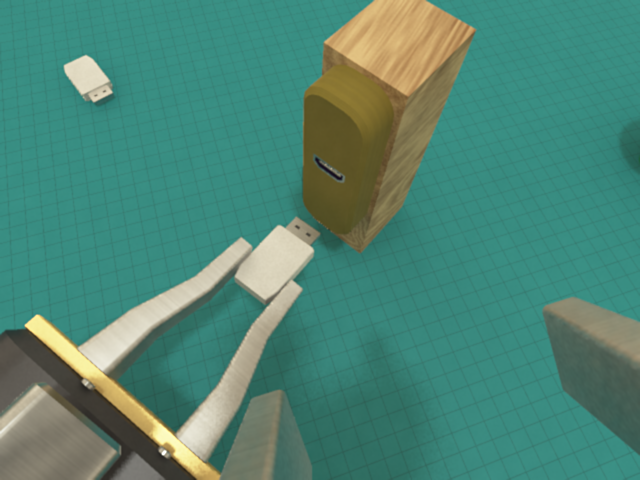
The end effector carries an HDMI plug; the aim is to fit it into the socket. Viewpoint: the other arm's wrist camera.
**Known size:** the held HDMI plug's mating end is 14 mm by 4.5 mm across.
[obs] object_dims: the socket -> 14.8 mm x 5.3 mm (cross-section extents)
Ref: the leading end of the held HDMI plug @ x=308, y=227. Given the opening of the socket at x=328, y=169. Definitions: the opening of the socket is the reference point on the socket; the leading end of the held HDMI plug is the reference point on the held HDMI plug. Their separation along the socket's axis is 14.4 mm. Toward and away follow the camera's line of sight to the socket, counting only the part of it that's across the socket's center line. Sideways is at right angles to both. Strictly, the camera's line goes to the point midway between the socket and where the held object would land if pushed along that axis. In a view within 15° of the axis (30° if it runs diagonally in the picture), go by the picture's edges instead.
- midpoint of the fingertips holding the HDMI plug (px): x=269, y=269
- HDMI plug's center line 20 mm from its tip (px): x=280, y=257
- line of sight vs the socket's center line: 63°
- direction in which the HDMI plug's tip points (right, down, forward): [0.60, -0.68, 0.43]
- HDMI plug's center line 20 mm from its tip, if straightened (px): x=279, y=257
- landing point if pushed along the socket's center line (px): x=328, y=206
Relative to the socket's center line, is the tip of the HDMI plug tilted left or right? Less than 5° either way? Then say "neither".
neither
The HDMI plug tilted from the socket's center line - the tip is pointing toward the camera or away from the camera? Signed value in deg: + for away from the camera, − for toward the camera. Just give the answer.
5
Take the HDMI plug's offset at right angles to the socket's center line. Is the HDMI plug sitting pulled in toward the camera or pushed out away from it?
Pushed out away from the camera, 26.9 mm.
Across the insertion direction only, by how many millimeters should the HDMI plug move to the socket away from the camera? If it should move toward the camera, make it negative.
-26.9 mm
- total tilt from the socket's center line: 6°
